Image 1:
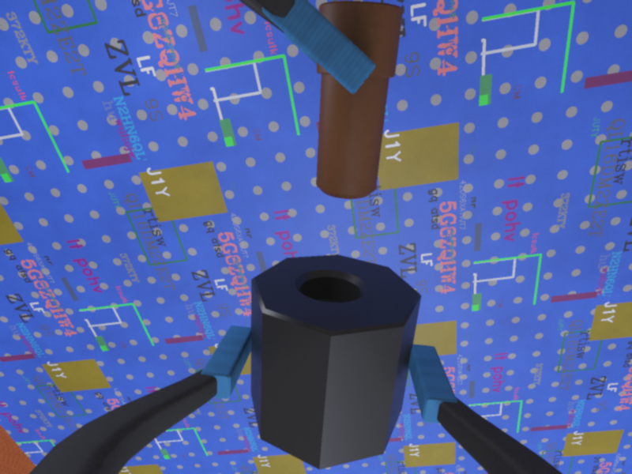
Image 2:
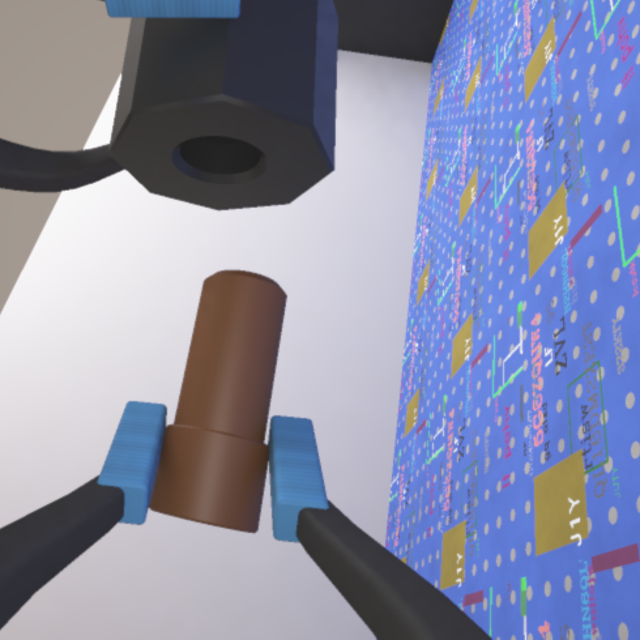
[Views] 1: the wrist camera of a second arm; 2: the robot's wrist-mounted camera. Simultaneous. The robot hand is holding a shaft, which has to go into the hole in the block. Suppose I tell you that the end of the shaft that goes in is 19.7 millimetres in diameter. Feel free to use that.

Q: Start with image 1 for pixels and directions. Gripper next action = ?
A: Swing the shaft's back end 5.8° farther from the camera, pivoting on its tip. Shift the shaft 2.2 mm left and 8.9 mm closer to the camera. Then guide it straight in.
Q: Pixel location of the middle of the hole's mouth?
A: (330, 284)
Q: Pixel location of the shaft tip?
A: (345, 191)
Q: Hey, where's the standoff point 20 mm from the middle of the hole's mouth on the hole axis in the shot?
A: (335, 227)
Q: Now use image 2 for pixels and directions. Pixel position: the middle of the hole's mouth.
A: (219, 161)
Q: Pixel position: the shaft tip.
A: (246, 282)
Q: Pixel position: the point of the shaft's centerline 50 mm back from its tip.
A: (204, 511)
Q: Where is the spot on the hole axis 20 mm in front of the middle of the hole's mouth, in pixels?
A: (211, 236)
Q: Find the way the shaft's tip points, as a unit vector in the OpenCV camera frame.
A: [0.20, -0.91, 0.36]
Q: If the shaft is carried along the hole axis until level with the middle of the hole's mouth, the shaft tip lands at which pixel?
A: (254, 168)
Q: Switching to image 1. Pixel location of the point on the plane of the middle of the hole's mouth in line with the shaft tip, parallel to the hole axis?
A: (338, 274)
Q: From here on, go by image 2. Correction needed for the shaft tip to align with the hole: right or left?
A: Left
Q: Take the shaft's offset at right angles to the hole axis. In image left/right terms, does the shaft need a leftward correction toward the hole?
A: Yes
